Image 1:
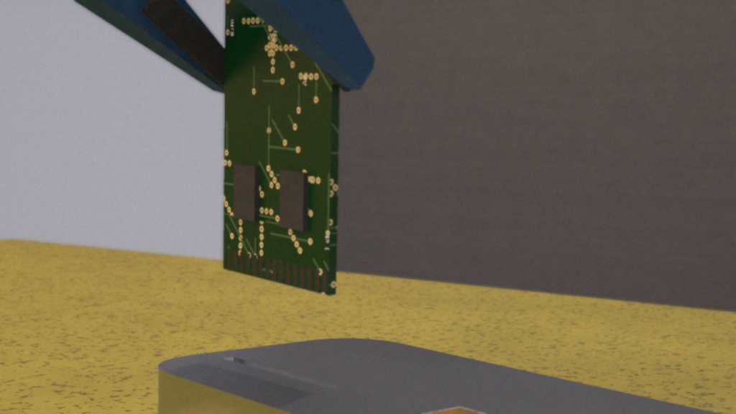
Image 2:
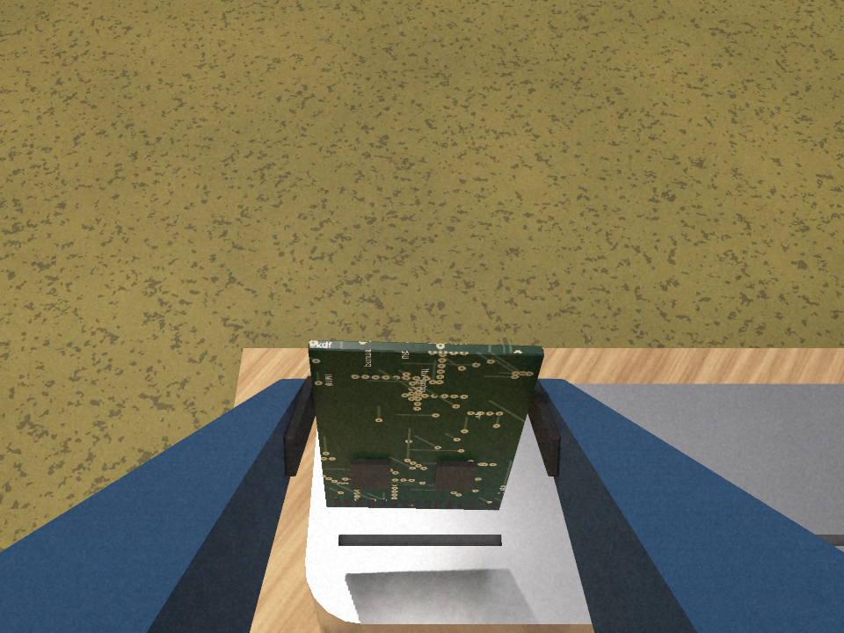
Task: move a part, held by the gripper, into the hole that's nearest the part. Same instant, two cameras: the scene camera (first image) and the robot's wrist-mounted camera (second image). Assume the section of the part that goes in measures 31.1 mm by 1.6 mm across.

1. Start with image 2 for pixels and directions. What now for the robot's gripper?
Tilt the part's top 2° left, pivoting on its leading end. Shift the part 1.2 mm right. Then slide it straight in.
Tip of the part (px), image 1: (276, 281)
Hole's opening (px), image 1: (279, 371)
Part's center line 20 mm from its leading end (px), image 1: (277, 165)
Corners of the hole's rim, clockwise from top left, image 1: (222, 358), (233, 356), (342, 387), (330, 389)
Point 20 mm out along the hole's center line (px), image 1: (280, 256)
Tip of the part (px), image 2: (413, 505)
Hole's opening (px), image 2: (420, 540)
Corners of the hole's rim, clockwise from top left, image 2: (338, 534), (501, 534), (502, 546), (338, 546)
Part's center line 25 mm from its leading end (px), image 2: (418, 440)
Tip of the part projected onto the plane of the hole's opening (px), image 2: (413, 540)
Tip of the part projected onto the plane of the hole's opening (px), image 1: (275, 370)
